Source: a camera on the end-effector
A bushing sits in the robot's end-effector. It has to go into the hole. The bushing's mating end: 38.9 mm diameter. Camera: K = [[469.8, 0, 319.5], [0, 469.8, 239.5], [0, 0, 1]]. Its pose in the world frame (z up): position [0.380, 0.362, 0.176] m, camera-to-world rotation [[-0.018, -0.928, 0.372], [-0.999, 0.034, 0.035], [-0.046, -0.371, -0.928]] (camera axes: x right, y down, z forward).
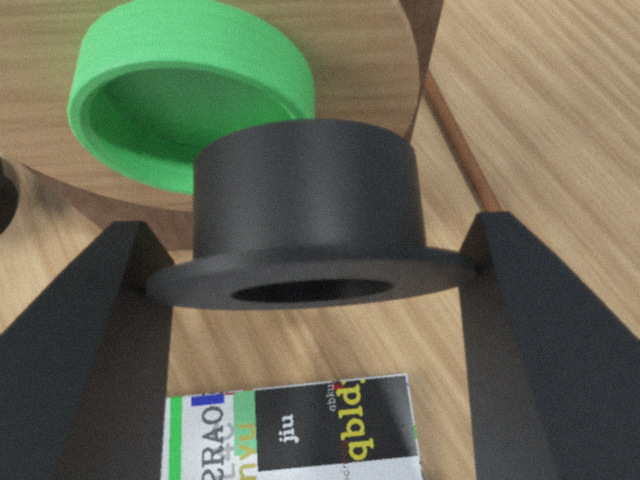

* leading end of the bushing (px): x=305, y=172
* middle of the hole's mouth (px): x=198, y=143
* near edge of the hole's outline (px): x=188, y=74
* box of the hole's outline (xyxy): [88, 73, 298, 190]
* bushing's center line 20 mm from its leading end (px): x=312, y=283
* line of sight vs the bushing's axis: 68°
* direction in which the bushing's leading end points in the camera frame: [-0.06, -0.97, 0.24]
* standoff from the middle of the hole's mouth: 9.5 mm
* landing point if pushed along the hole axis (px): x=305, y=127
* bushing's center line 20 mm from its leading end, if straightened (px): x=306, y=279
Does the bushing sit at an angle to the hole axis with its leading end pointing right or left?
left
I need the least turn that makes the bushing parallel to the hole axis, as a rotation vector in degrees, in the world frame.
[0, 8, -2]
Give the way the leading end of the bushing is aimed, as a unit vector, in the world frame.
[0.99, 0.04, 0.14]
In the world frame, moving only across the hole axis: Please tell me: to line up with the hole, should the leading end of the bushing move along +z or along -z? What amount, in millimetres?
-z, 3.9 mm
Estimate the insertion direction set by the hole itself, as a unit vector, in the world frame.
[1.00, 0.00, 0.00]
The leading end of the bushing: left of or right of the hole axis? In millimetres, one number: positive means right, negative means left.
20.0
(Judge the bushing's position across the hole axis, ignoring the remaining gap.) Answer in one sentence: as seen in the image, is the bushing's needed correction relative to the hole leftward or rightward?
Its needed correction is leftward.
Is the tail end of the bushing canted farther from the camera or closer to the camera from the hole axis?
farther
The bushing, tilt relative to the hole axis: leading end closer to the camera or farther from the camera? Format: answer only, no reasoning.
closer
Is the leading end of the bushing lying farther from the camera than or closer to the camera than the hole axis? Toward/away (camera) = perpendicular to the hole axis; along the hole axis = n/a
closer
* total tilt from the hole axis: 8°
